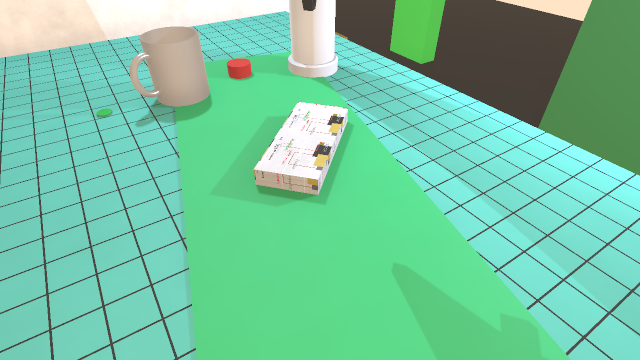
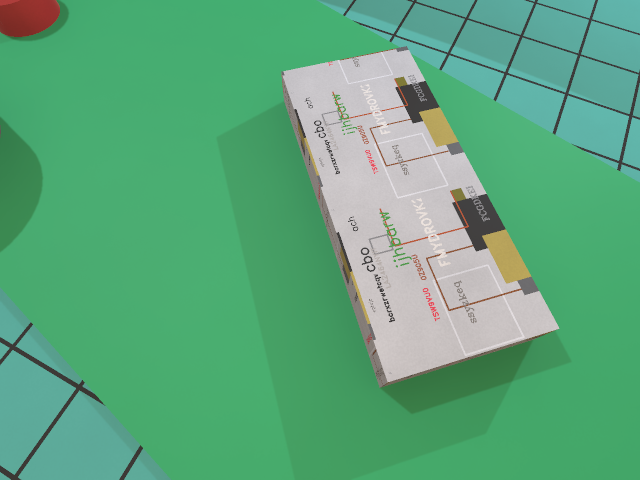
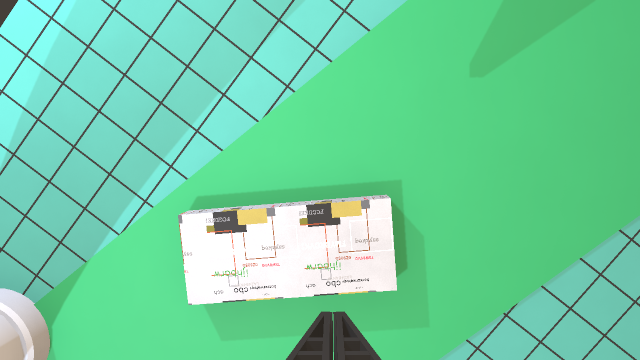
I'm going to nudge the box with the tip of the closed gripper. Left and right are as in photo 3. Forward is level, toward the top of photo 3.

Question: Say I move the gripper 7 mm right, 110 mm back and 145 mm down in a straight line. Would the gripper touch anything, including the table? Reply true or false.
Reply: false
